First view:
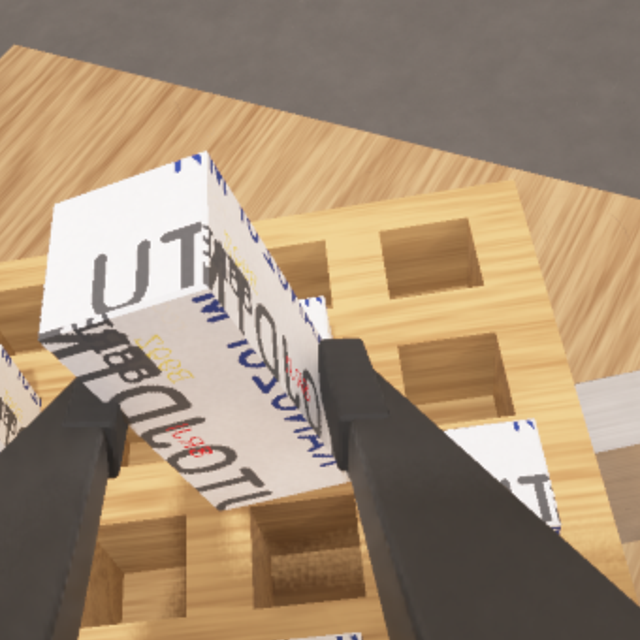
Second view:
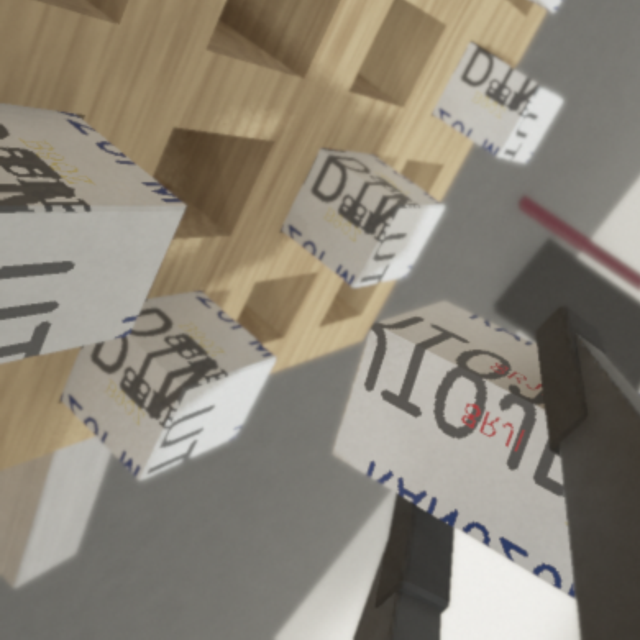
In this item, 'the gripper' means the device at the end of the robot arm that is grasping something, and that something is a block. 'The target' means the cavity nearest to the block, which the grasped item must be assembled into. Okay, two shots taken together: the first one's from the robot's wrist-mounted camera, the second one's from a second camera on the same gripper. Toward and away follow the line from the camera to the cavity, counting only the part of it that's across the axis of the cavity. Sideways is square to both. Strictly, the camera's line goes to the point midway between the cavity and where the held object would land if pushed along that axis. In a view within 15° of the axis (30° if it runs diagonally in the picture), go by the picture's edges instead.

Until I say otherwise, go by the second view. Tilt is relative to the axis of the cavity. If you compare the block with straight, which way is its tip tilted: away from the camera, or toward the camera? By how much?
Away from the camera, 6 degrees
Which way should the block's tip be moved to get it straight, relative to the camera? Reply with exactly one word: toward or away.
toward
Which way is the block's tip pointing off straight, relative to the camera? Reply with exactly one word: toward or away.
away
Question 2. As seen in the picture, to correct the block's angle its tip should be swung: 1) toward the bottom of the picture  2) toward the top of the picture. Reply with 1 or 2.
2
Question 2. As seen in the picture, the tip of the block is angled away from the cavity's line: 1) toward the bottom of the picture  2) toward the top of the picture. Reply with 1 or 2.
1
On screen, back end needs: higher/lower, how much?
Lower, 10°
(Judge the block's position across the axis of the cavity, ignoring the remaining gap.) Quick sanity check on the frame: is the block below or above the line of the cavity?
Below
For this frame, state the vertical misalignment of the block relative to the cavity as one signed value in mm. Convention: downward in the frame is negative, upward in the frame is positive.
-3.6 mm
